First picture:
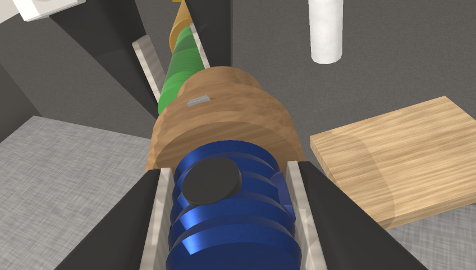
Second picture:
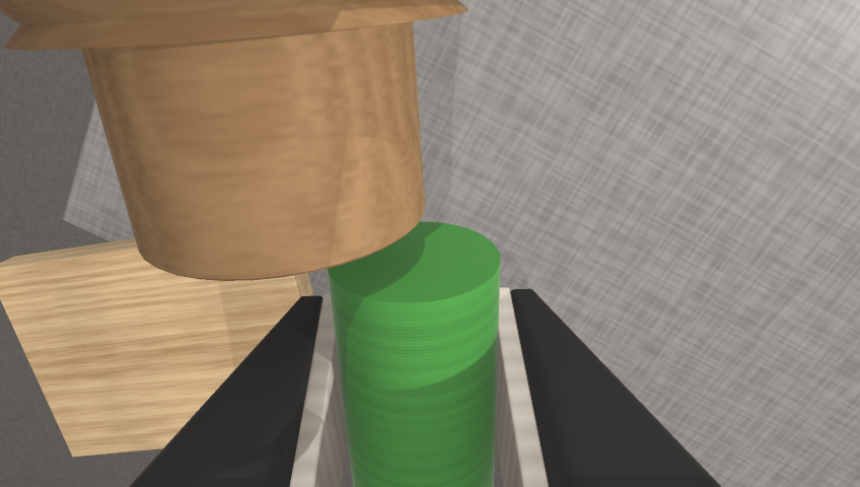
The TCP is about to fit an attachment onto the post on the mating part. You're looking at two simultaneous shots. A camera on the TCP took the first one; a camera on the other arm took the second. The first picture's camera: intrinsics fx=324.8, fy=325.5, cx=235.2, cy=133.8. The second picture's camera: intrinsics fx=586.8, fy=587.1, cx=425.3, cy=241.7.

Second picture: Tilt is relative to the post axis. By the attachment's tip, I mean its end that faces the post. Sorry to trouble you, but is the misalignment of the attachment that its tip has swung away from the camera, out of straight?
No
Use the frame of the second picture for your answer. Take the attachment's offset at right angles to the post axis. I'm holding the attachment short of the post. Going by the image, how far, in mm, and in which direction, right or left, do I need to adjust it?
12.8 mm, right
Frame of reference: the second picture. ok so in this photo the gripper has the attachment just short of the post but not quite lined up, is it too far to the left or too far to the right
too far to the left
